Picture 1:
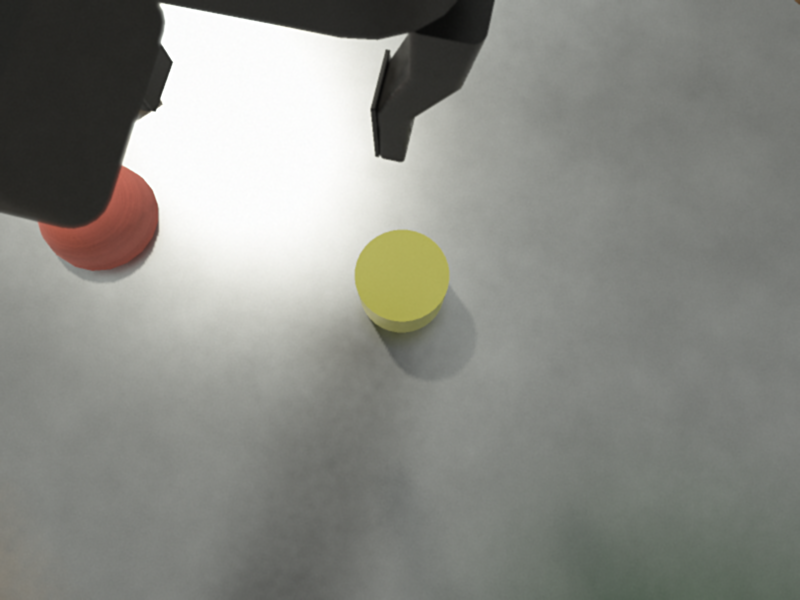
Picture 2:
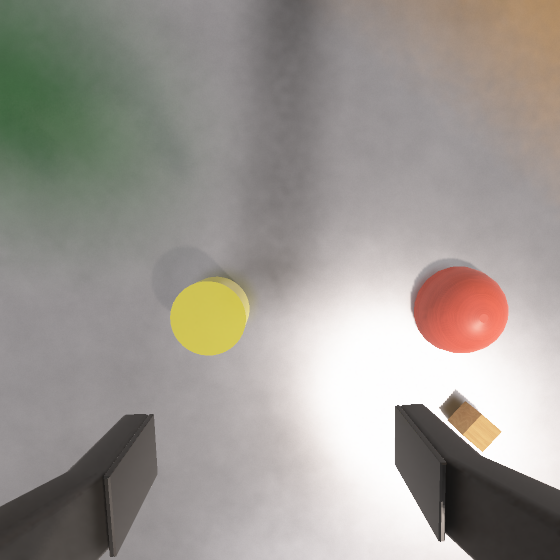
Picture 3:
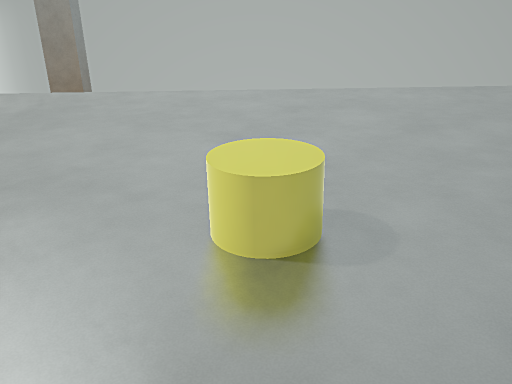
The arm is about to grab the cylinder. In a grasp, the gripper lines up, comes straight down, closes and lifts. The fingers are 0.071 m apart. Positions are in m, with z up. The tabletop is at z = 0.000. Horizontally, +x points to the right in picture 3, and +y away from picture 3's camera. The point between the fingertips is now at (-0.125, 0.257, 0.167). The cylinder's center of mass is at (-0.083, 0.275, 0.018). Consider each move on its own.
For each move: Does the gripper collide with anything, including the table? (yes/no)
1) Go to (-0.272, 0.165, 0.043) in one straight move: no
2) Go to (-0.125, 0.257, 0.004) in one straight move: yes
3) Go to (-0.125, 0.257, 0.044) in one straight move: no
